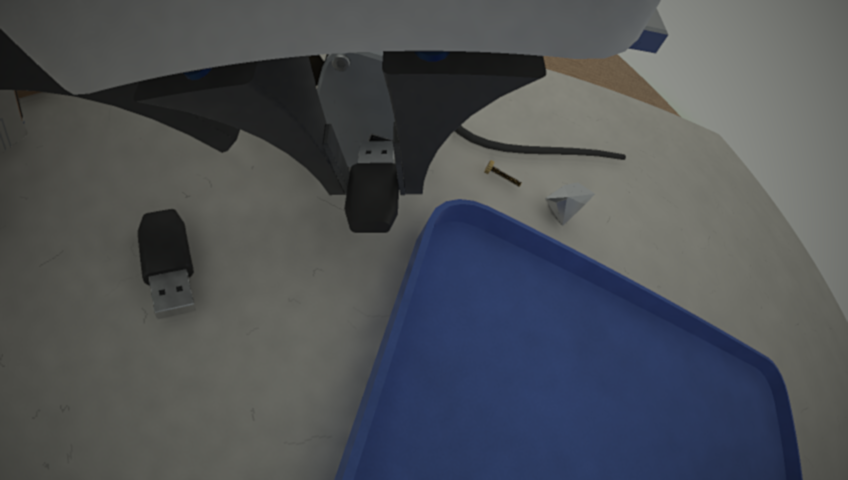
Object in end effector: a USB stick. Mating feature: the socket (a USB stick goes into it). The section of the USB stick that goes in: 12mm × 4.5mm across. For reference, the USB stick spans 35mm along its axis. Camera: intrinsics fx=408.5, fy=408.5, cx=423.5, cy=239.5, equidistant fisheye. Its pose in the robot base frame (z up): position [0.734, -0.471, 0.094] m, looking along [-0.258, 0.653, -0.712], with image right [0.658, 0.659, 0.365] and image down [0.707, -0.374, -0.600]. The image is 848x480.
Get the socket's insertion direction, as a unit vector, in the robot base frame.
[-0.70, 0.71, 0.00]
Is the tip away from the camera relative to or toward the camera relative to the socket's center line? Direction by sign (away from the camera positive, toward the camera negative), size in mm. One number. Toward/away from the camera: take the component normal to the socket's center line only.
-2.1
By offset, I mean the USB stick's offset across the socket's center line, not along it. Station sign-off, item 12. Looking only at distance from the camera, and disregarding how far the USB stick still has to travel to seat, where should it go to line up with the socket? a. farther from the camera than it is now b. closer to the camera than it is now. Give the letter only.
a
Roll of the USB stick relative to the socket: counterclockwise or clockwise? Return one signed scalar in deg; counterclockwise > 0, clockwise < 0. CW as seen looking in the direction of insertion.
21
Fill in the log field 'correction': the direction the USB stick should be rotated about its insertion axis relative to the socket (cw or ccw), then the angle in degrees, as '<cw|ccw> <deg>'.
cw 21
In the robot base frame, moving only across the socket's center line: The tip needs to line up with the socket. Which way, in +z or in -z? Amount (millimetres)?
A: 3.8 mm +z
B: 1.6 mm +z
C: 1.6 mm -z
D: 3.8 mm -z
C
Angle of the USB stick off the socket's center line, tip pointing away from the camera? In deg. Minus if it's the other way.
-6
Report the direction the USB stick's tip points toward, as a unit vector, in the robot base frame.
[-0.73, 0.68, 0.10]
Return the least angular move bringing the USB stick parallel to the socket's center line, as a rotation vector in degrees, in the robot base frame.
[-4, -4, -3]
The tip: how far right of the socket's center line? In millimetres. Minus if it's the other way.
-2.6
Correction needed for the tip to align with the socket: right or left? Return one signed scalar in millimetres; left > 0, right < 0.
-2.6
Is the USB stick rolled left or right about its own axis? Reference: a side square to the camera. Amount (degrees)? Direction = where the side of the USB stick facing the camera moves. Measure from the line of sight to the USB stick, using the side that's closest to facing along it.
left, 10°
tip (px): [378, 145]
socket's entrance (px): [385, 144]
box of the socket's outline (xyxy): [367, 134, 404, 153]
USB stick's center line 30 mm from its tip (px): [370, 213]
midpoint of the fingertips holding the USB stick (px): [376, 186]
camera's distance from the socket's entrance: 14.8 cm
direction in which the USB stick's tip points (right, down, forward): [0.00, -0.83, 0.56]
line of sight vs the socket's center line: 37°
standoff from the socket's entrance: 4.3 mm
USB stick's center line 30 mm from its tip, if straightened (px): [369, 206]
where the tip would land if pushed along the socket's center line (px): [379, 138]
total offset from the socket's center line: 3.3 mm
